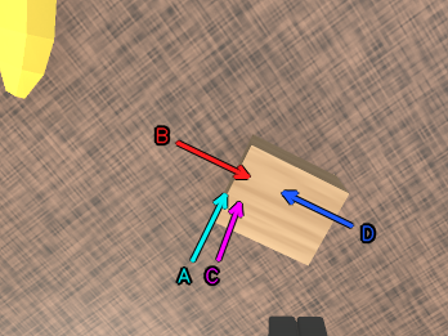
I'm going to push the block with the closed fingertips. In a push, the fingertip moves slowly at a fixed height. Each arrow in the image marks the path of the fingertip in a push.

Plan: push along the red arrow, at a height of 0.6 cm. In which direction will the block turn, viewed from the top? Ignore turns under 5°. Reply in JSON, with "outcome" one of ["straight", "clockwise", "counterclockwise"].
{"outcome": "straight"}
